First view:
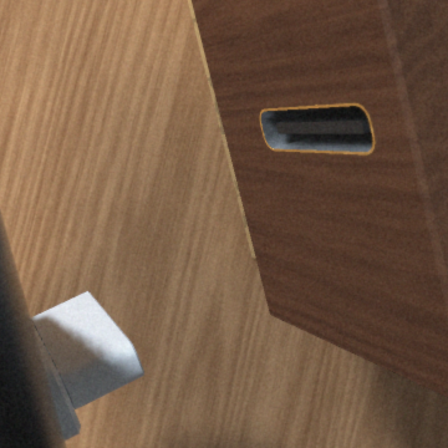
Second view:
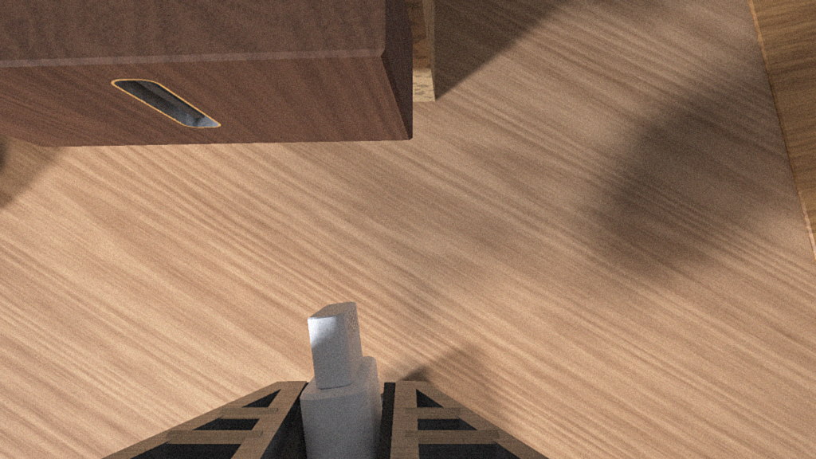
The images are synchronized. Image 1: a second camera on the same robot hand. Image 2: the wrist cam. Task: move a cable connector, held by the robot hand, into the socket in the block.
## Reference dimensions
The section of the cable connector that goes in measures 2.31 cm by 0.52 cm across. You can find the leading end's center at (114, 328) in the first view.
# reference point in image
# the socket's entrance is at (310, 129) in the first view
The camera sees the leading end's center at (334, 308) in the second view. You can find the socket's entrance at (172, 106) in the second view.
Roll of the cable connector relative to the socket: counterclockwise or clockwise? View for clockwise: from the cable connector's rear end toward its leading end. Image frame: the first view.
Clockwise
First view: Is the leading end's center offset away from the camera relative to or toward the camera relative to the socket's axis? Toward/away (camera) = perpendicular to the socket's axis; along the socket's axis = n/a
Away
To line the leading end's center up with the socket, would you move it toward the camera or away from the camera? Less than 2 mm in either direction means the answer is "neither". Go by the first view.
Toward
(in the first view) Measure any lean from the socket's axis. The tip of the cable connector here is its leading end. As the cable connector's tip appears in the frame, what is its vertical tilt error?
Tip tilted up
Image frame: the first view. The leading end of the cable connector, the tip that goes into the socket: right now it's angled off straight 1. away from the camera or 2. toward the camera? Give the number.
2
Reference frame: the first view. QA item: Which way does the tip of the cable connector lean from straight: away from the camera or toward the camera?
The tip leans 5° toward the camera.
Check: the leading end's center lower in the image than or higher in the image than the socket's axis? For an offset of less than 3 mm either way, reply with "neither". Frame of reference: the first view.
Lower
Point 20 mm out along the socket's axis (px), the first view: (169, 174)
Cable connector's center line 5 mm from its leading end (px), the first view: (81, 344)
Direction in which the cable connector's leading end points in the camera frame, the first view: [0.90, -0.40, 0.15]
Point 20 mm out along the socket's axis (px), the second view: (168, 248)
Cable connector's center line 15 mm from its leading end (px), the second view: (346, 405)
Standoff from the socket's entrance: 29 mm
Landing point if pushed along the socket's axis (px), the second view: (335, 126)
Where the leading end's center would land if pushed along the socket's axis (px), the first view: (290, 263)
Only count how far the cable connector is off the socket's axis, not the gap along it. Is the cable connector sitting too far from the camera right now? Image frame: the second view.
Yes
